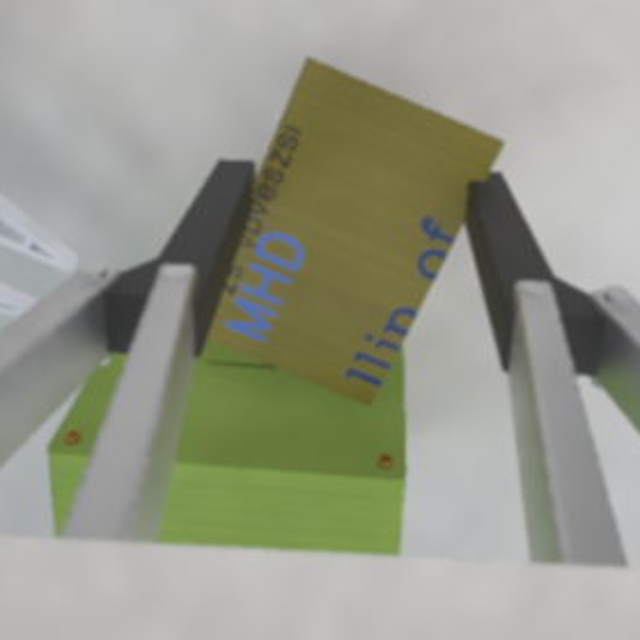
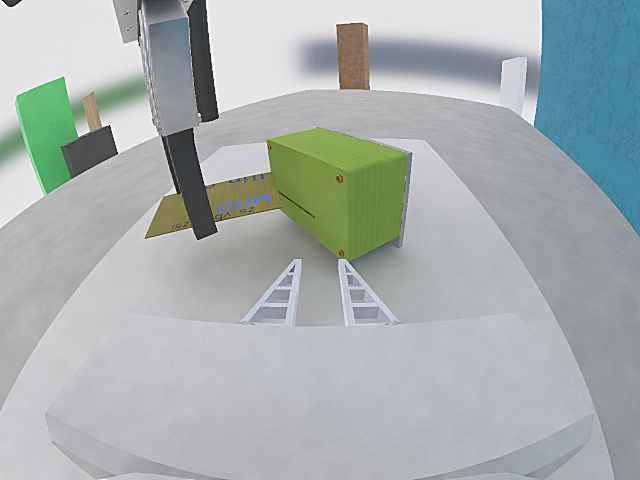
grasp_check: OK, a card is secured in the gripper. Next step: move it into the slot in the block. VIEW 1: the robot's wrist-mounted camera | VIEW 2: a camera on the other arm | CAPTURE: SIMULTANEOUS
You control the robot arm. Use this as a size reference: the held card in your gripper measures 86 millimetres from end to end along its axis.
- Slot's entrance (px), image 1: (296, 368)
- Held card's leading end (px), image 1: (281, 369)
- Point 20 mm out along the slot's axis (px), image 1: (297, 311)
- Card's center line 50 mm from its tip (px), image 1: (350, 219)
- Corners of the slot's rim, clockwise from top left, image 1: (210, 360), (383, 373), (383, 376), (208, 364)
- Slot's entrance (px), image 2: (293, 202)
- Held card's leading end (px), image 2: (277, 187)
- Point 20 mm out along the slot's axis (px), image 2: (268, 211)
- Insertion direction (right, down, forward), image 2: [0.82, -0.37, 0.43]
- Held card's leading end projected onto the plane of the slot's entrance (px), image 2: (292, 182)
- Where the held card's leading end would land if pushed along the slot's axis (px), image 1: (280, 404)
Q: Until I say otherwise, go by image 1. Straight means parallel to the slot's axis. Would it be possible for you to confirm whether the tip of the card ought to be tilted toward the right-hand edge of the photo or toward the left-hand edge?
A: It ought to be tilted toward the right-hand edge.
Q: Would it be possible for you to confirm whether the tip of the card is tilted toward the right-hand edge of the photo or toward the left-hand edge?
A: It is tilted toward the left-hand edge.
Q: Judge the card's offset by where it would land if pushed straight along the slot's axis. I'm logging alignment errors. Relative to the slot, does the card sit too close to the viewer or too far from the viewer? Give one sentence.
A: It sits too close to the viewer.
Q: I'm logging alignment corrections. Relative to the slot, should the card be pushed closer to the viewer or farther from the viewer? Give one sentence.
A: It should be pushed farther from the viewer.
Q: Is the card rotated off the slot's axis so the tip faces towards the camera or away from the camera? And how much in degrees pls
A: Away, 1°
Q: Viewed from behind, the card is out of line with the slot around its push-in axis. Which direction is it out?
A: Clockwise
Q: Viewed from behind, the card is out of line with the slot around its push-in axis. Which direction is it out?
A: Clockwise
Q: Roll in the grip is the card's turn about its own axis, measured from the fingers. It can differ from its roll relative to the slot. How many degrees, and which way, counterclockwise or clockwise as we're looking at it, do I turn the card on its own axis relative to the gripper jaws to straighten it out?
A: 3 degrees counterclockwise
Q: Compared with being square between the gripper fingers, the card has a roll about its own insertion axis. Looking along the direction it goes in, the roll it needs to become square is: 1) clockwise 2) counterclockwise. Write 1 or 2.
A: 2
